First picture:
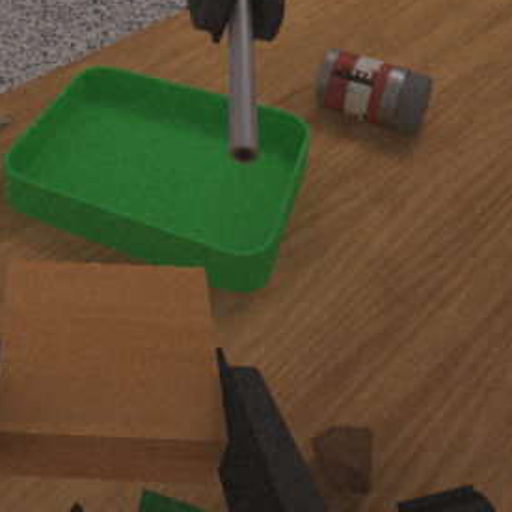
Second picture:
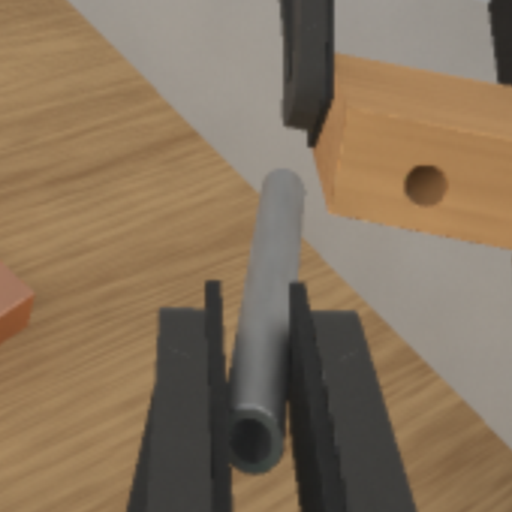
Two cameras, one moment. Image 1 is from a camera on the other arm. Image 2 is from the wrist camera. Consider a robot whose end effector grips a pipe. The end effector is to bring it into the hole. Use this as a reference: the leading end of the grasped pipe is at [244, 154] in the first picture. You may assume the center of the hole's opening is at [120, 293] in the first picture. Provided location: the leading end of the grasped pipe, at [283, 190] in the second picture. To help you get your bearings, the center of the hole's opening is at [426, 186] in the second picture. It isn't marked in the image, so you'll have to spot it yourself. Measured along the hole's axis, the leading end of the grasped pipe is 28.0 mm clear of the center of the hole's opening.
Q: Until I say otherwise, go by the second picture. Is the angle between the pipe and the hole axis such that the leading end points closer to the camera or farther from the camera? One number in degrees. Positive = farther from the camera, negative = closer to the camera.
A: +5.7
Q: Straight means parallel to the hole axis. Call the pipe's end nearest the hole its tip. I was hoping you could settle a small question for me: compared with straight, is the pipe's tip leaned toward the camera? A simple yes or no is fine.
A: No
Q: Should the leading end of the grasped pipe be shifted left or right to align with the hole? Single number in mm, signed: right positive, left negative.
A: +20.6
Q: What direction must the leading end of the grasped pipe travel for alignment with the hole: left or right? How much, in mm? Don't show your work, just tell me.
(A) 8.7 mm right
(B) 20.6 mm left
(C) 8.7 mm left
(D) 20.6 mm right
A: D
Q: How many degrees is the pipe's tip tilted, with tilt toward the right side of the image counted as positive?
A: 6.0°
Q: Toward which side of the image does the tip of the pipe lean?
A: Right
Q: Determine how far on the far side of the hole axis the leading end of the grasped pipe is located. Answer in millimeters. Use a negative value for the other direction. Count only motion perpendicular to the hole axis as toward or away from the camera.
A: -18.9
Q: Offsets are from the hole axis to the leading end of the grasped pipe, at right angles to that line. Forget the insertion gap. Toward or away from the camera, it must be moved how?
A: Away from the camera
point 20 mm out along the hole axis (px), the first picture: [116, 201]
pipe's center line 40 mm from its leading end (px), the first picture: [240, 25]
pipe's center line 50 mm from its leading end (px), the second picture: [258, 382]
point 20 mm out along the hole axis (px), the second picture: [453, 247]
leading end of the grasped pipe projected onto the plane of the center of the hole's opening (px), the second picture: [269, 114]
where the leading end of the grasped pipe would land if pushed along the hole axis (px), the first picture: [269, 280]
